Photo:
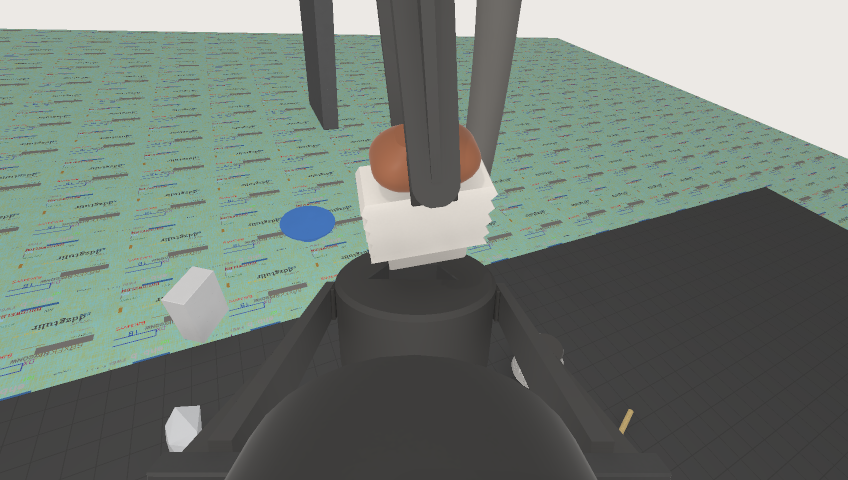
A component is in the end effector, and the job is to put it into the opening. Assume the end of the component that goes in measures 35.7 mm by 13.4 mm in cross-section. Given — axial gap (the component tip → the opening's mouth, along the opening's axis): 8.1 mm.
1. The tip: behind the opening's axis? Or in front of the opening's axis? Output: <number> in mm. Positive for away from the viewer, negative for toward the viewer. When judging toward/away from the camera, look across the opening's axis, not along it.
3
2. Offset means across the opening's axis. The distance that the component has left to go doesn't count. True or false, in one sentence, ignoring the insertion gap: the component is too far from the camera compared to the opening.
True, it is too far from the camera.
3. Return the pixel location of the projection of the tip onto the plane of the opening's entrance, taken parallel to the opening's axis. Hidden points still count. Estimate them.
[424, 268]
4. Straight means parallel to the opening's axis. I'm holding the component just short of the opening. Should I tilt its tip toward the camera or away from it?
Toward the camera.
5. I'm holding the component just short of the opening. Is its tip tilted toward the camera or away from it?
Away from the camera.
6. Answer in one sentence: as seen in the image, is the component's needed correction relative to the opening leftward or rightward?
Its needed correction is leftward.
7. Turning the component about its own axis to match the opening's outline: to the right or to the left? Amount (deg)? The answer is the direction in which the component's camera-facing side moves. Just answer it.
11.2 deg left
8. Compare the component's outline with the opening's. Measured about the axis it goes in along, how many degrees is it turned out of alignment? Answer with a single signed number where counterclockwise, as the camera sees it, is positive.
+11.2 degrees
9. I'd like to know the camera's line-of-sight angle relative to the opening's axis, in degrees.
63.9
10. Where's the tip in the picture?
[425, 252]
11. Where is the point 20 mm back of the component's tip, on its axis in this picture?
[424, 226]
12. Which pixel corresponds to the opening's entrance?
[412, 270]
